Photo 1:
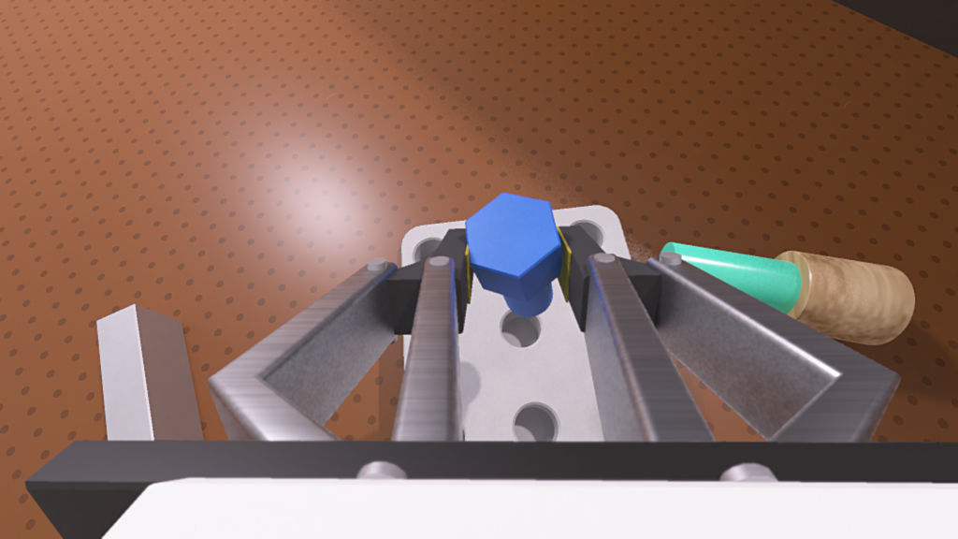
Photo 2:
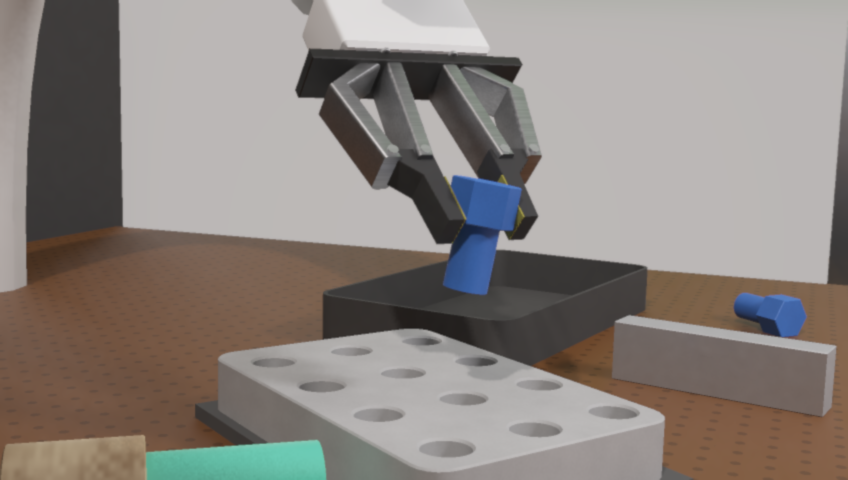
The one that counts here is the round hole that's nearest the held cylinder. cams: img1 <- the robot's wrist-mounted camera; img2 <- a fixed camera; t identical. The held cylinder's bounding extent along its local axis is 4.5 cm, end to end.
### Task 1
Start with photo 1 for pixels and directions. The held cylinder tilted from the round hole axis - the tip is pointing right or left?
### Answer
Right
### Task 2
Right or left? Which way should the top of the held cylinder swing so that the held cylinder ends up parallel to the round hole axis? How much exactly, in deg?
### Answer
Right, 10°
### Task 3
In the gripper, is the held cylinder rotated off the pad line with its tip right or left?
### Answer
Right
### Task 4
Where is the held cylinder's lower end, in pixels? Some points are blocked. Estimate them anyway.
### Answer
x=528, y=294
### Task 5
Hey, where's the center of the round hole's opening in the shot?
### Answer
x=521, y=327
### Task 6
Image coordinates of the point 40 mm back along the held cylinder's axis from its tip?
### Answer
x=512, y=240
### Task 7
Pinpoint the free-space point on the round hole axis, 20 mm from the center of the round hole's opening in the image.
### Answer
x=523, y=315
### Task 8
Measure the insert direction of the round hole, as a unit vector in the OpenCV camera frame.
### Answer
[0.05, 0.41, 0.91]
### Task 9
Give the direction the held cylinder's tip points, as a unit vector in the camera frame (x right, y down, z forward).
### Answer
[0.23, 0.44, 0.87]
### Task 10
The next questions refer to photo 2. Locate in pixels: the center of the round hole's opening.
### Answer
x=462, y=397
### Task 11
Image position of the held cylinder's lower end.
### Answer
x=464, y=288
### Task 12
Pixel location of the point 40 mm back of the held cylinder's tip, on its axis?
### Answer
x=484, y=193
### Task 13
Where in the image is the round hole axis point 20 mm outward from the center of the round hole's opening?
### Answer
x=464, y=350
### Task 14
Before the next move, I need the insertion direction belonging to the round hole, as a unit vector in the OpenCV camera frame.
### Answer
[-0.02, 0.99, 0.14]
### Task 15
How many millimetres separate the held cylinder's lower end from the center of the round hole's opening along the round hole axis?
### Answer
46 mm
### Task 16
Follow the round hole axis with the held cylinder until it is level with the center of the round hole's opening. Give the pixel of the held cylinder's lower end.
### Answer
x=461, y=397
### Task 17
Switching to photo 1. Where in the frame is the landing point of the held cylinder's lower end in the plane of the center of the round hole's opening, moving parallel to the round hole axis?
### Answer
x=522, y=327
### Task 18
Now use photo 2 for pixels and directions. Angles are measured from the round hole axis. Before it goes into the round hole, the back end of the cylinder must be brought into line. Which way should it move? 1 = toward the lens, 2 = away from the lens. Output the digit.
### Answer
1
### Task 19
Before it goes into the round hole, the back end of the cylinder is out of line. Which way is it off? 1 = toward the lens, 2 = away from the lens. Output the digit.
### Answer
2
